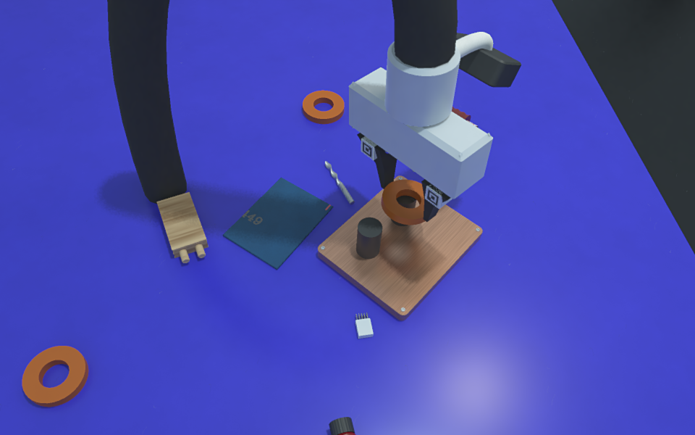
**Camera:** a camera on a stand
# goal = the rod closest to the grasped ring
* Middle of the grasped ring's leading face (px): (407, 204)
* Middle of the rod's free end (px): (405, 194)
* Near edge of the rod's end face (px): (403, 203)
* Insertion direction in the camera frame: [-0.03, 0.61, 0.79]
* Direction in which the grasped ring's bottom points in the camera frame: [-0.10, 0.65, 0.75]
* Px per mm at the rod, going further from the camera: 0.8
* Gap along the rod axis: 3.0 mm
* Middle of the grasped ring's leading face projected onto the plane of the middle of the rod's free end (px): (406, 206)
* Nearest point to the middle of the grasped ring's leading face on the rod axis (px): (405, 192)
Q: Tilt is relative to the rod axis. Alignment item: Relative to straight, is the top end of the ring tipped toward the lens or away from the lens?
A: The top end is tipped 4° away from the lens.
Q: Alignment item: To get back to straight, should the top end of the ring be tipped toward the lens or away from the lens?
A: The top end should be tipped 4° toward the lens.
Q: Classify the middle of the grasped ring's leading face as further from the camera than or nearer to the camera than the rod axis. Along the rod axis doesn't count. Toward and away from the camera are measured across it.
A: Nearer
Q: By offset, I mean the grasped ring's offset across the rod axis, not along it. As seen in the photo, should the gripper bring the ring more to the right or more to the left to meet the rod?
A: It should bring it more to the left.
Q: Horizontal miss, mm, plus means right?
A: 3.2 mm
